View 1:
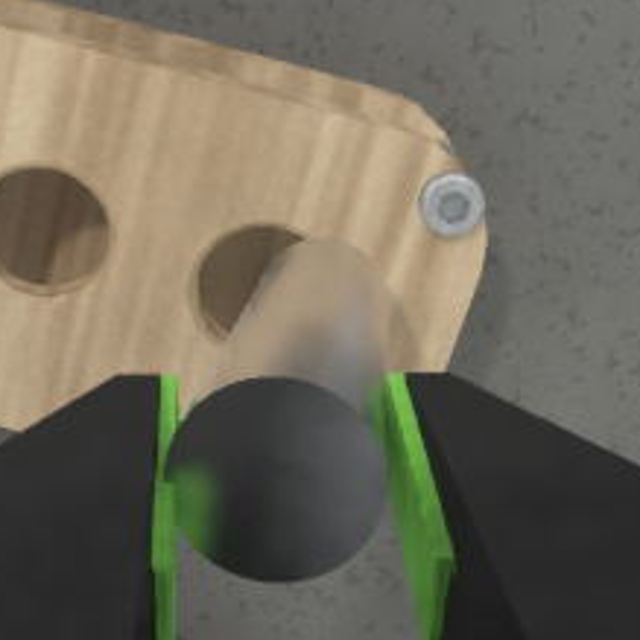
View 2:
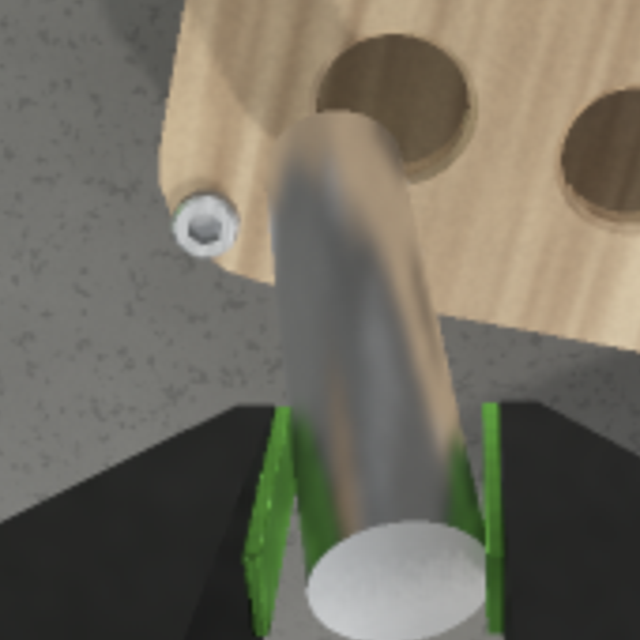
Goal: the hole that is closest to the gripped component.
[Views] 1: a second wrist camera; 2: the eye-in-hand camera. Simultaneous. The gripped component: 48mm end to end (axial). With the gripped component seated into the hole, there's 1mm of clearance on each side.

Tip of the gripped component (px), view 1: (322, 301)
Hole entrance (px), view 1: (264, 294)
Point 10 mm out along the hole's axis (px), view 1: (263, 337)
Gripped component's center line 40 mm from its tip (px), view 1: (286, 438)
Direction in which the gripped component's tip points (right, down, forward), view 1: [0.15, -0.12, 0.98]
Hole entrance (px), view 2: (393, 109)
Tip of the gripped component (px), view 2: (333, 169)
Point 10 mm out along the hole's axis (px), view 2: (395, 149)
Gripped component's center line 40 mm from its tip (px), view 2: (386, 499)
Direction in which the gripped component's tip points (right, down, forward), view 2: [-0.17, -0.71, 0.69]
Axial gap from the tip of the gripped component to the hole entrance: 7.4 mm
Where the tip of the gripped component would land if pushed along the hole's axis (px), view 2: (335, 138)
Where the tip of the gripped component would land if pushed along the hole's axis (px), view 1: (319, 271)
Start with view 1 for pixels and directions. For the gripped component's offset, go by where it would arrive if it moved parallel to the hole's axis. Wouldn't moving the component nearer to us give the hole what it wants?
No
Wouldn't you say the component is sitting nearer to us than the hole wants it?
Yes
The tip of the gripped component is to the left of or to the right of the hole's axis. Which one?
Right
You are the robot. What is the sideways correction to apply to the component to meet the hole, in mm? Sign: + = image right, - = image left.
-5.6 mm
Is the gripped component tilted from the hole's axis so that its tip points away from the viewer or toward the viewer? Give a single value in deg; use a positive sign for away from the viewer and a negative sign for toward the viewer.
12
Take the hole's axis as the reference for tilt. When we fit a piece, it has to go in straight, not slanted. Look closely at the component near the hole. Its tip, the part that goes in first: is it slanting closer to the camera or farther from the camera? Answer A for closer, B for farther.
B
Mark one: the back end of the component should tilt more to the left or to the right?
right
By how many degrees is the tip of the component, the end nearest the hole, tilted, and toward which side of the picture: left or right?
5° to the right
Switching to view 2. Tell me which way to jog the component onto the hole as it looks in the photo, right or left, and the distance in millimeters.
Right, 5.3 millimeters
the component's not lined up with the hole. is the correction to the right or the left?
to the right
